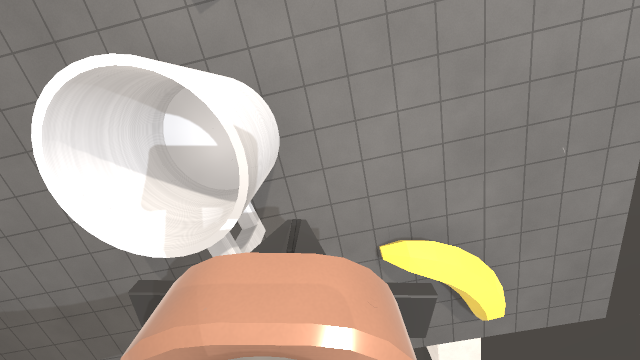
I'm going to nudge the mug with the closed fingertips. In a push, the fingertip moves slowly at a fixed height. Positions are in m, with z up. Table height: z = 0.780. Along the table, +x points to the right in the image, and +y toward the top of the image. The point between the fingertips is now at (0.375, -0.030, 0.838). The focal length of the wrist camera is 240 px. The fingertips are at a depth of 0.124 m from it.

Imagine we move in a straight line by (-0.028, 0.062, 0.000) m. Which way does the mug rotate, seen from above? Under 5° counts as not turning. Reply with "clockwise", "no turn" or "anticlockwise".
anticlockwise

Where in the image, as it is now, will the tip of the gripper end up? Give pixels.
(229, 105)

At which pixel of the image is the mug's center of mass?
(204, 156)

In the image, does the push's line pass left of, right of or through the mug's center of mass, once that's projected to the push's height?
Right of it

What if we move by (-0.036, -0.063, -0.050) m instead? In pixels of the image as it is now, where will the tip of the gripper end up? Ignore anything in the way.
(260, 267)

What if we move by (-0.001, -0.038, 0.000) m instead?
(296, 288)

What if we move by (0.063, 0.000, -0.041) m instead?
(394, 198)

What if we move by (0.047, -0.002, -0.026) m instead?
(375, 211)

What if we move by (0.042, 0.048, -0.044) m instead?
(368, 126)

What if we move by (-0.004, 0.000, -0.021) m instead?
(293, 212)
